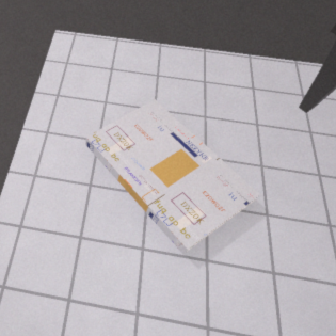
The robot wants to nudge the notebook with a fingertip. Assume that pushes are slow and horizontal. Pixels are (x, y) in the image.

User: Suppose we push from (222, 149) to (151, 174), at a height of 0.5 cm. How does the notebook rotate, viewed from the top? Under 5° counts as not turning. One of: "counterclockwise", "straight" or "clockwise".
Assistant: straight

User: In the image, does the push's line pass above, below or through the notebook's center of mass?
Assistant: Through it

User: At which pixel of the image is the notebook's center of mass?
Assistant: (167, 168)
